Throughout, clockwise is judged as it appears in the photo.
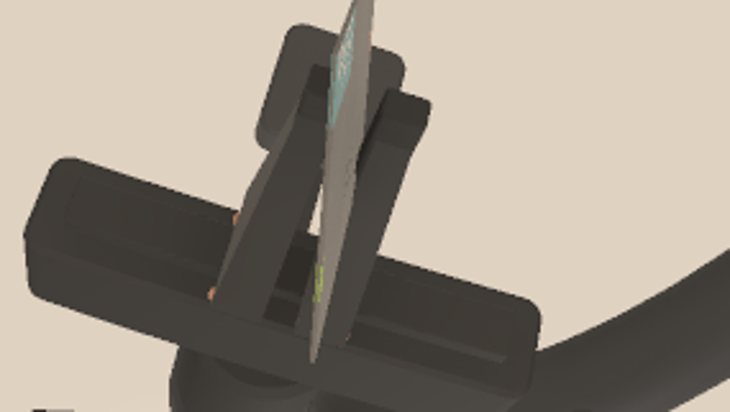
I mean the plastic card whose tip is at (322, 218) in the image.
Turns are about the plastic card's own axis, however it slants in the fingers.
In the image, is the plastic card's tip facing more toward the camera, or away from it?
Toward

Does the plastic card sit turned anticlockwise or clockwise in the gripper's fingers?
Anticlockwise
